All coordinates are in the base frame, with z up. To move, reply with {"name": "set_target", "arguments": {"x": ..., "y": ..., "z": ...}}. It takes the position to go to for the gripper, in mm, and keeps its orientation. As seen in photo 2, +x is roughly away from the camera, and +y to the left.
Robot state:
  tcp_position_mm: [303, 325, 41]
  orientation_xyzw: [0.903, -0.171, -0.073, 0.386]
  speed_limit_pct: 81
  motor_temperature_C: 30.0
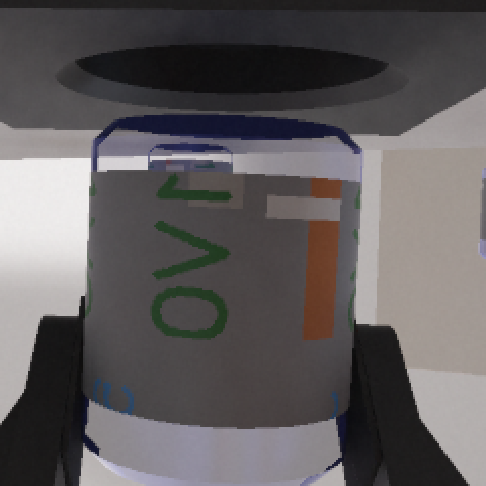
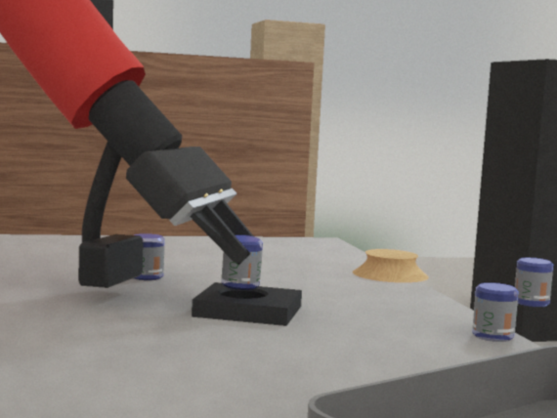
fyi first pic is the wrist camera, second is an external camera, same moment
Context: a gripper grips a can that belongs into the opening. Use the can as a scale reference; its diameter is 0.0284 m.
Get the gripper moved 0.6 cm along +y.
{"name": "set_target", "arguments": {"x": 303, "y": 331, "z": 41}}
